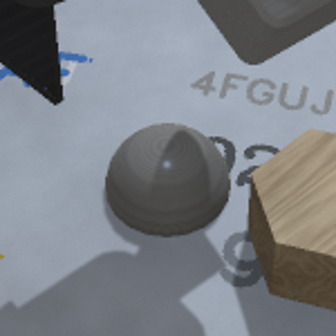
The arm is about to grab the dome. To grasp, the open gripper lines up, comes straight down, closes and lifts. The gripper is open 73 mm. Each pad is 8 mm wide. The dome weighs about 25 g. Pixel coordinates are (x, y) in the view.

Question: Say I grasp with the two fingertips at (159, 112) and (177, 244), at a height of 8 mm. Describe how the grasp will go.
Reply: It's held firmly, and lifts cleanly.
